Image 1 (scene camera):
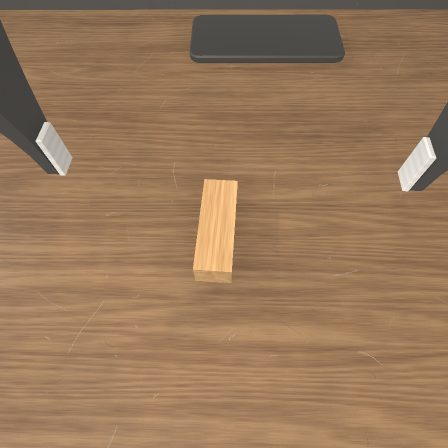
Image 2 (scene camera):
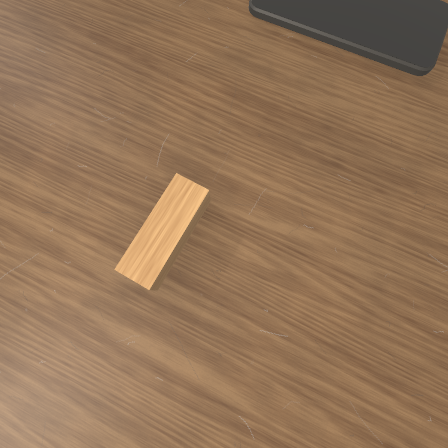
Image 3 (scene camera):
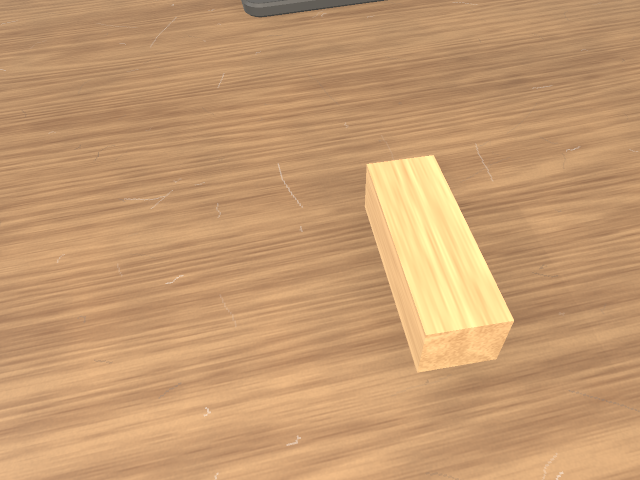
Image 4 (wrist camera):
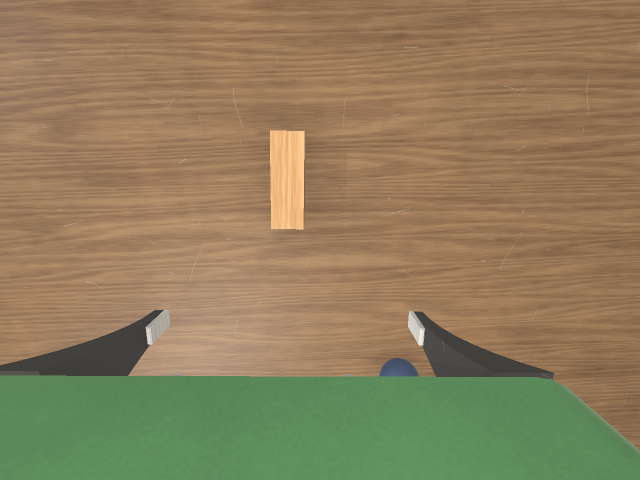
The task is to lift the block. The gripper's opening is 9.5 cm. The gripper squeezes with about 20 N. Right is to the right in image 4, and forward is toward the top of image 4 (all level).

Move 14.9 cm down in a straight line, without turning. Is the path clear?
No
